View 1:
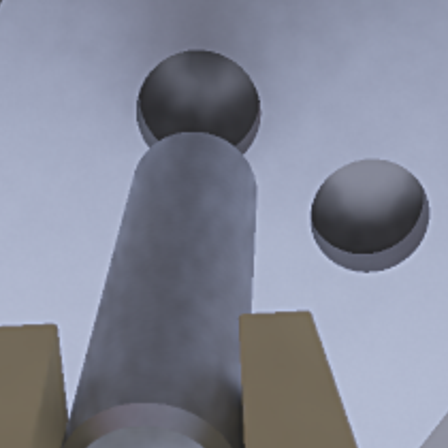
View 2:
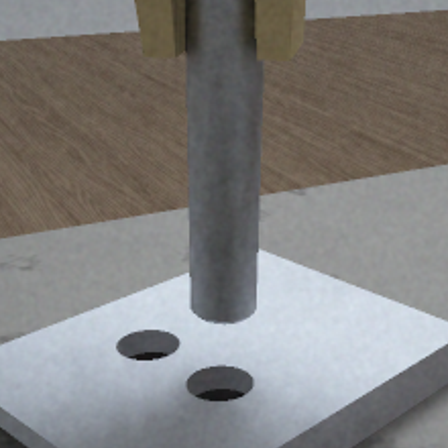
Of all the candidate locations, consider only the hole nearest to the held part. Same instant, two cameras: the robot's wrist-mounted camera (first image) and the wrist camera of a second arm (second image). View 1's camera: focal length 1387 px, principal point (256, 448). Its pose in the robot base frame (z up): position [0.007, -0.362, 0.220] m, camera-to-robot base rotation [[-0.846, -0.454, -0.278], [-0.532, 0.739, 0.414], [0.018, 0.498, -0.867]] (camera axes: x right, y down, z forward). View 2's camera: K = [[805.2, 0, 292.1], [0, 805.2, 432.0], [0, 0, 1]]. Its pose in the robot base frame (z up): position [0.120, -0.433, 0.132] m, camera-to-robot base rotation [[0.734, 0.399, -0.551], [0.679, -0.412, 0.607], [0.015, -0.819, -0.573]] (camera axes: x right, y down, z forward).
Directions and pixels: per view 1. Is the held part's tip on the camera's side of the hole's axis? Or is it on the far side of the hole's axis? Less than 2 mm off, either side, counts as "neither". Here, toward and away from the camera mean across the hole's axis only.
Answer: far side

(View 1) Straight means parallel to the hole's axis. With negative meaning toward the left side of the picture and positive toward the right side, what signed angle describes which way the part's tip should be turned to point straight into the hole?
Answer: -2°

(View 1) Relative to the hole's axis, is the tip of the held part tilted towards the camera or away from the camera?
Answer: towards
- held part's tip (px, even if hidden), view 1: (195, 188)
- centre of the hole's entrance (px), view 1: (198, 112)
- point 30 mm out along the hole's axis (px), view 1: (194, 180)
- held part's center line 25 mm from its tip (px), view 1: (183, 262)
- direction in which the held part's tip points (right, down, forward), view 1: [0.02, -0.52, 0.85]
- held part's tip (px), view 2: (223, 312)
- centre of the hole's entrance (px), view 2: (220, 383)
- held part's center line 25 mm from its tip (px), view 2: (224, 219)
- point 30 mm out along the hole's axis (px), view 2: (215, 280)
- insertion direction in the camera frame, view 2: [-0.01, 0.82, 0.57]
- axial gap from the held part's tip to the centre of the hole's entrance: 18.7 mm
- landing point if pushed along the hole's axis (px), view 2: (225, 373)
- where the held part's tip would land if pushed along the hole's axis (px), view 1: (197, 146)
